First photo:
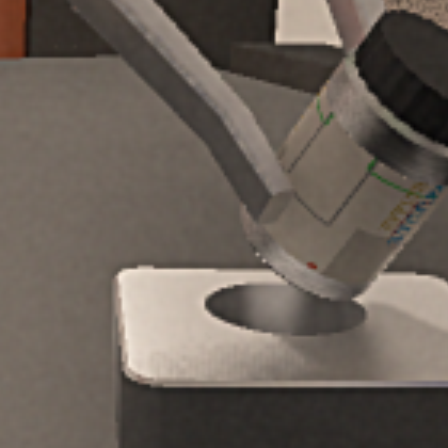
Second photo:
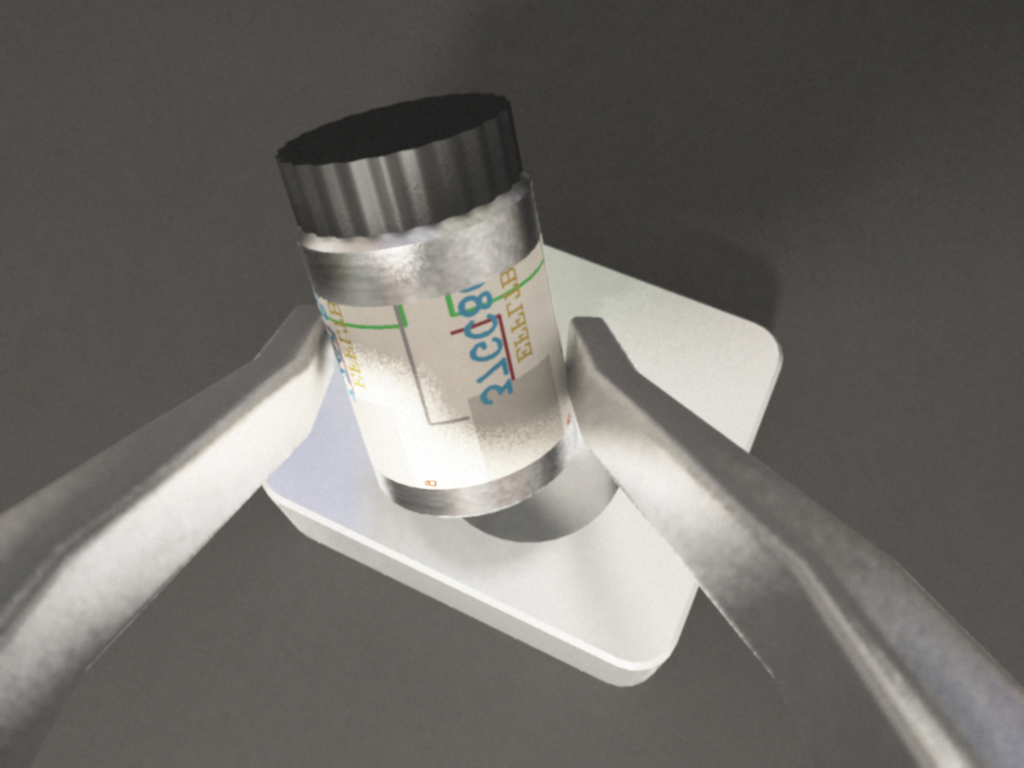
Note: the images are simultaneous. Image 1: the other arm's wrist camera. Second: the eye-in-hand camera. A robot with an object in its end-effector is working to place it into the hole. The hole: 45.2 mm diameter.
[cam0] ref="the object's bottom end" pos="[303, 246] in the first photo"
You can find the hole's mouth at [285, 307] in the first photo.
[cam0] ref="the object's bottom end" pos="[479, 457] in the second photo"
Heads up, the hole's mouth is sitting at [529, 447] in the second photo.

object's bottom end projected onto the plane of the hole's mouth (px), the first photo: [299, 294]
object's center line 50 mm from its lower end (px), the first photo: [402, 118]
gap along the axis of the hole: 14 mm
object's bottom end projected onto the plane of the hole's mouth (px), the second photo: [483, 480]

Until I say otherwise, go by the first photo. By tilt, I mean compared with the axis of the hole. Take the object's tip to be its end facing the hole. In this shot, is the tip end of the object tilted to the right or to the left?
It's tilted to the left.
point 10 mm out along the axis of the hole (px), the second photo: [528, 430]
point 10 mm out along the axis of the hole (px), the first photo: [288, 273]
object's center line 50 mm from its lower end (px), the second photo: [421, 237]
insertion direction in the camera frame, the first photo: [-0.08, 0.96, 0.26]

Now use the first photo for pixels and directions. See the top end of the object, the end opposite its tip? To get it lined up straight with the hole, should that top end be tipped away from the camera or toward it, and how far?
Away from the camera, 22 degrees.
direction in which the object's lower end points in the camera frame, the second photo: [0.19, 0.85, 0.49]

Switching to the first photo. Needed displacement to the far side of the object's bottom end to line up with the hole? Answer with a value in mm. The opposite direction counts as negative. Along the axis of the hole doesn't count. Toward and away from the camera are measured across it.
-13

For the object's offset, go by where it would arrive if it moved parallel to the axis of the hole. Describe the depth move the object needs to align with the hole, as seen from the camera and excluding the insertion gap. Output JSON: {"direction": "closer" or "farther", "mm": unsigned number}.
{"direction": "closer", "mm": 13}
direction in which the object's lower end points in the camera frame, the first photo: [-0.52, 0.67, 0.52]

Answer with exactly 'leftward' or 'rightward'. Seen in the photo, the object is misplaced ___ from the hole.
rightward

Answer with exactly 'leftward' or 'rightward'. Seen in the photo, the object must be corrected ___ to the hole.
leftward

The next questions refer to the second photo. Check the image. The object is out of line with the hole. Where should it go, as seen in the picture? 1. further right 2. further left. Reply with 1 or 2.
1

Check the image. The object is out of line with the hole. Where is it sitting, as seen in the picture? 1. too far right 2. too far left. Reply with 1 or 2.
2

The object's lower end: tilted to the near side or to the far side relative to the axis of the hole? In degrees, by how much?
near side, 34°
